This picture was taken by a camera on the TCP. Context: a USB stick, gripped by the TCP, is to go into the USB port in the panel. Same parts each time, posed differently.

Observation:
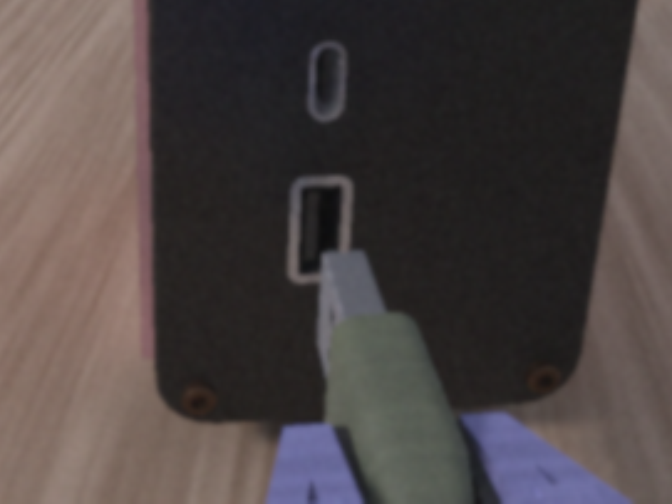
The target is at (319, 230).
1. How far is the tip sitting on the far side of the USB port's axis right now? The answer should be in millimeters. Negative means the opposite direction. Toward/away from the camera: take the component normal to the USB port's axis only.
0.0
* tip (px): (340, 297)

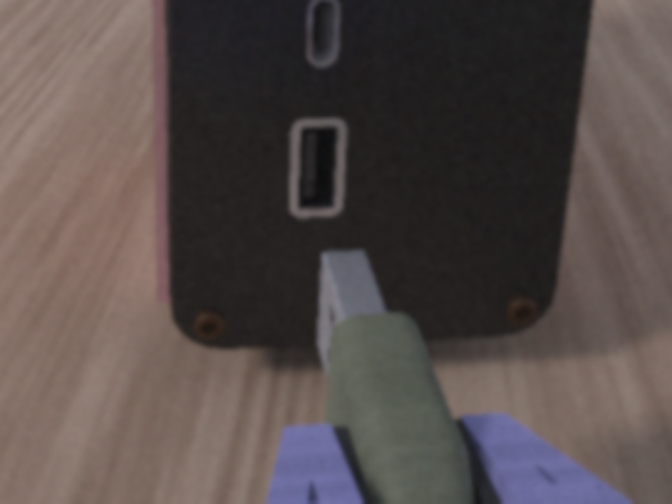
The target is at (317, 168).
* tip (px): (340, 297)

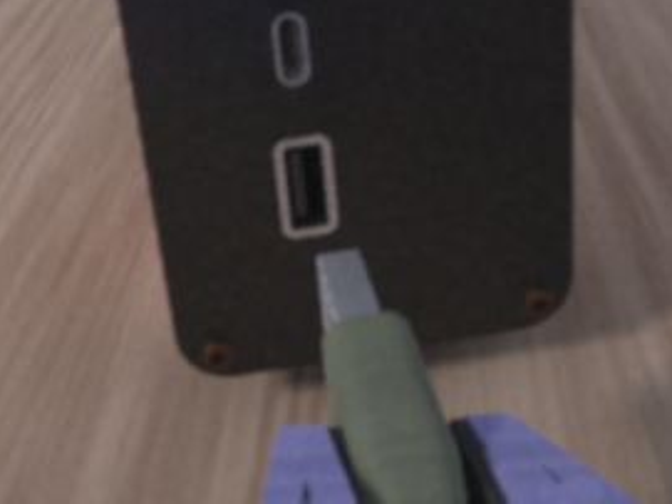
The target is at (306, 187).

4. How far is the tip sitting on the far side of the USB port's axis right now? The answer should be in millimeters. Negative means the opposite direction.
-0.2
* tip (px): (341, 296)

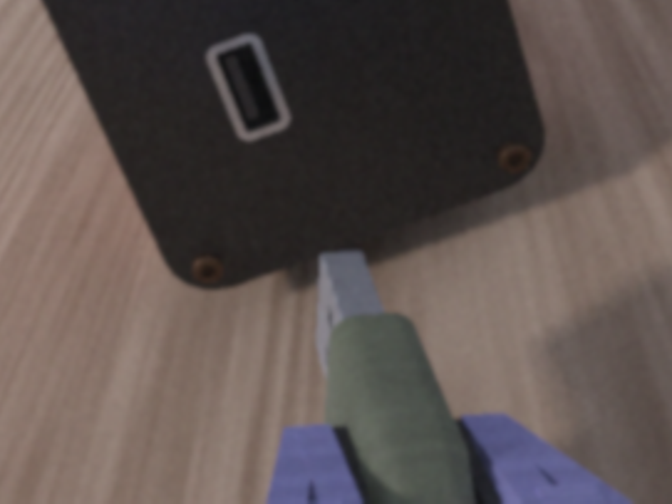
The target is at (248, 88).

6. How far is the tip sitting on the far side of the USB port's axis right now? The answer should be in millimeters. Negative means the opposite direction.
+12.9
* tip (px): (338, 297)

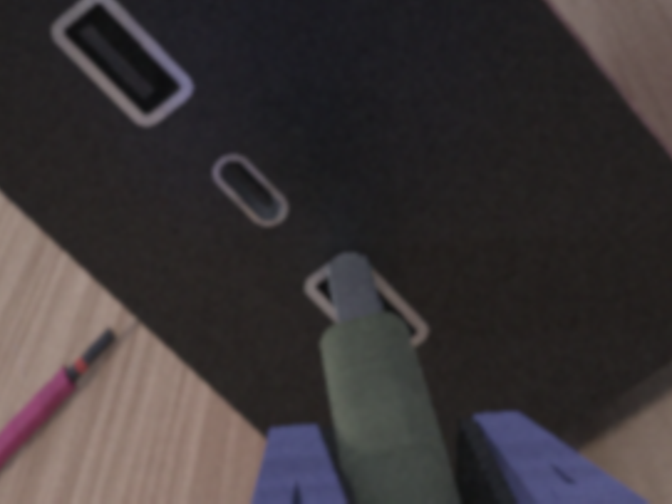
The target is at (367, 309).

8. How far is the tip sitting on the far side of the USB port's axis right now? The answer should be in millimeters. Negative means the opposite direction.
-1.5
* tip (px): (359, 305)

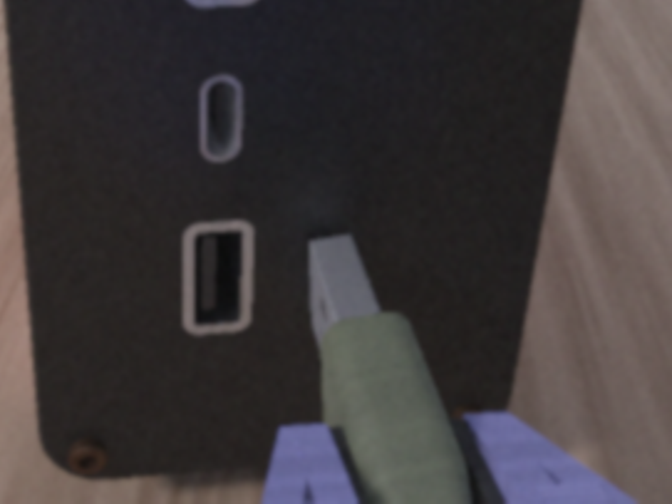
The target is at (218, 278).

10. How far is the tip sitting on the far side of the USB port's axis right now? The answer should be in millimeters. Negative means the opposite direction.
+3.1
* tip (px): (330, 278)
